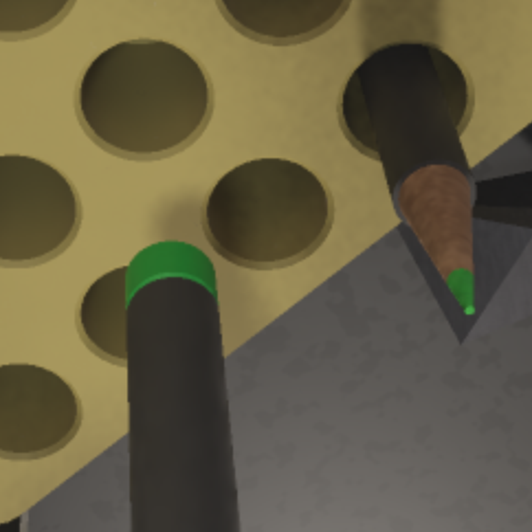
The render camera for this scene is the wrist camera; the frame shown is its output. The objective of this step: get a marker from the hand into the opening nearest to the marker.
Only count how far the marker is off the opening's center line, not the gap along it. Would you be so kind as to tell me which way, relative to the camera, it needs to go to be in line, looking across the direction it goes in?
Toward the camera
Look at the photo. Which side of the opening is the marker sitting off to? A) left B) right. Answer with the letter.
B
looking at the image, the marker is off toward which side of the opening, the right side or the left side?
the right side
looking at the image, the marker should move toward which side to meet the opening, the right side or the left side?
the left side
